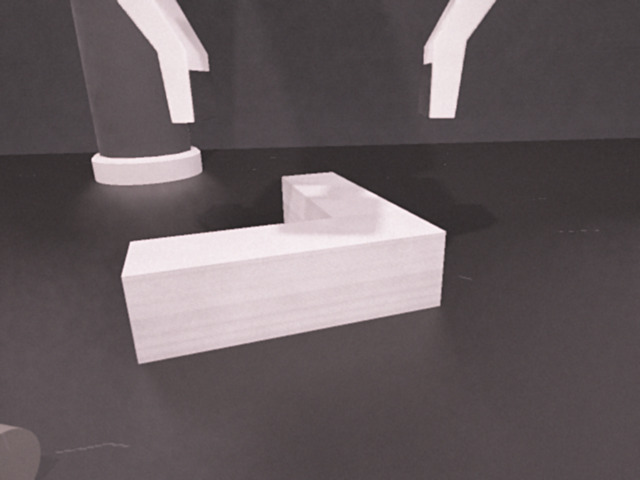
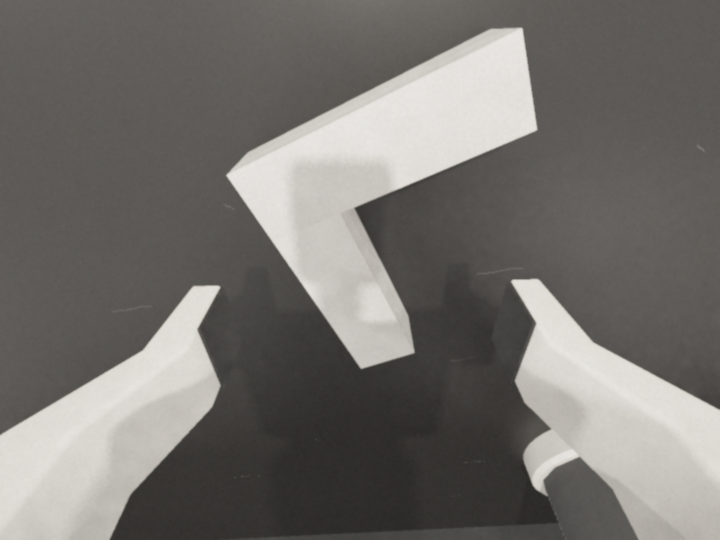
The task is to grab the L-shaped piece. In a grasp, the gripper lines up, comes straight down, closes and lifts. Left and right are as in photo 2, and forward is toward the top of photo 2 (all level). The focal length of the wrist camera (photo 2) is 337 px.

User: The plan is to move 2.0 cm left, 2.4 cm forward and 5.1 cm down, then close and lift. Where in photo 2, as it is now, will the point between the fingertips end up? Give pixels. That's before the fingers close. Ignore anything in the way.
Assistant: [313, 179]

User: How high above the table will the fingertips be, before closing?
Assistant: 1.0 cm

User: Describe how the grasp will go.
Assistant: A finger hits the L-shaped piece on the way in.

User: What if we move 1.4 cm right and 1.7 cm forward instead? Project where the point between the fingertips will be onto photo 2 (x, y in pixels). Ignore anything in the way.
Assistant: [415, 267]

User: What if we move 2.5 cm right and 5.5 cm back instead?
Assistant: [425, 415]
